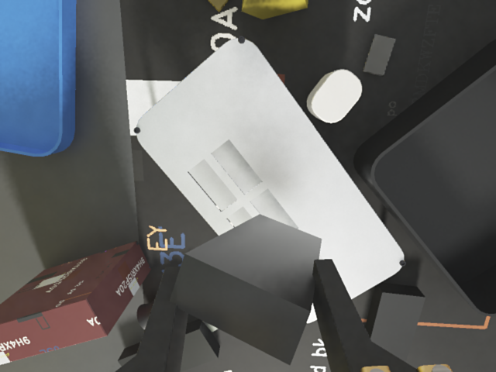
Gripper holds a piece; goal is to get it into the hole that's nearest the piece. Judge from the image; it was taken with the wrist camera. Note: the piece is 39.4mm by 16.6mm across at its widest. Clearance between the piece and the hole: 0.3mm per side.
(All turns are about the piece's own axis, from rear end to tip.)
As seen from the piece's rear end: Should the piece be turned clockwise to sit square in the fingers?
no
